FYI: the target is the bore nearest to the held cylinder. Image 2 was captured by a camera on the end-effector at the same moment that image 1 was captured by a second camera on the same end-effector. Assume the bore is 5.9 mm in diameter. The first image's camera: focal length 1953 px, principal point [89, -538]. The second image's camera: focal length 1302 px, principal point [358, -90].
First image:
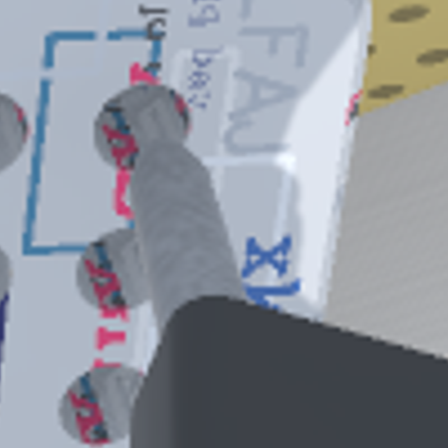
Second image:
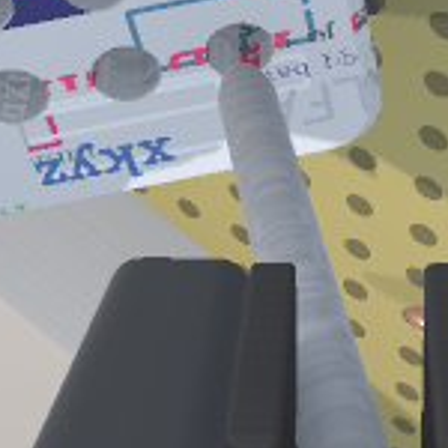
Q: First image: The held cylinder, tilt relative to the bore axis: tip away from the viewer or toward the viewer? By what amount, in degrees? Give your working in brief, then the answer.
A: Tip at [163, 163]
10 mm back along its center line: [188, 260]
If it were straight, that would be at [213, 284]
The difference has a component of 29.3 px toward the viewer
At about 15.44 px/mm, that's 29.3 / 15.44 = 1.9 mm
Its tail end leans asin(1.9 / 10) = 11° that way, so its tip points away from the viewer
=> Away, 11°
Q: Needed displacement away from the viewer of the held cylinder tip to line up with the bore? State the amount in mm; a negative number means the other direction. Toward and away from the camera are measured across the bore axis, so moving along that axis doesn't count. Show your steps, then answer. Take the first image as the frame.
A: The first image: tip at [163, 163], bore at [142, 127]
The second image: tip at [242, 79], bore at [240, 51]
Let g be the gap along the axis, d the offset away from the first image's camera, and s the offset to the right in the first image
s ≈ 0.3 mm
In the first image it looks 2.2 mm out along the axis: 0.62 g + 0.78 d = 2.2
In the second image it looks 0.0 mm across the axis (right is positive): -0.81 d + 0.59 s = 0.0
Solving: g = 3.3 mm, d = 0.2 mm
=> -0.2
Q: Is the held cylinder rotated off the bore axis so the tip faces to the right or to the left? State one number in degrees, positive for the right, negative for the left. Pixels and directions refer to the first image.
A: 4
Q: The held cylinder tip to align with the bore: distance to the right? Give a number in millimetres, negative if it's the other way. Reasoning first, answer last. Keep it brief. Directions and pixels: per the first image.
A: Tip at [163, 163], bore at [142, 127]
Gap along the axis ≈ 3.3 mm
Pushed straight in, it lands at [148, 128]
Its miss has a component of 5.4 px to the right
Scale that way ≈ 17.37 px/mm
Offset = 5.4 / 17.37 = 0.3 mm
=> -0.3
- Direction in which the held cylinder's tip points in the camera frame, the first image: [-0.09, -0.14, 0.99]
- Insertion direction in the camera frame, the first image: [-0.22, -0.29, 0.93]
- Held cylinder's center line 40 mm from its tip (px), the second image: [340, 437]
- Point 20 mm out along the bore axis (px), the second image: [248, 225]
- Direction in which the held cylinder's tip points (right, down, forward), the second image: [-0.21, -0.36, 0.91]
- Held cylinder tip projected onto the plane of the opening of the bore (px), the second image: [240, 54]
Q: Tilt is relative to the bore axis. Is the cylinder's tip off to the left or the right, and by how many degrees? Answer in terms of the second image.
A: The left, 6°
